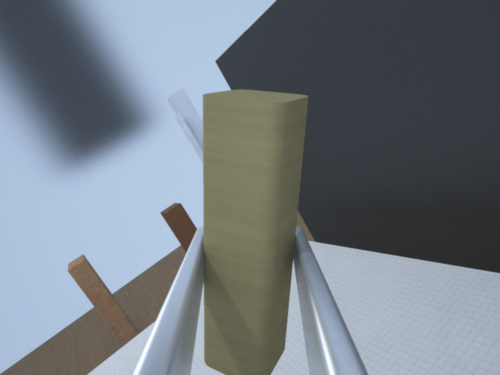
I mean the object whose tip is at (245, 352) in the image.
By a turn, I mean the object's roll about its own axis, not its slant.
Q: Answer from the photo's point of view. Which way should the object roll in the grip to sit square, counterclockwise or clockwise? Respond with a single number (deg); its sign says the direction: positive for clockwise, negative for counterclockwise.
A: -27

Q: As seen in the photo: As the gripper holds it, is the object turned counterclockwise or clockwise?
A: clockwise

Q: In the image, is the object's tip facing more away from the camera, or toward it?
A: away
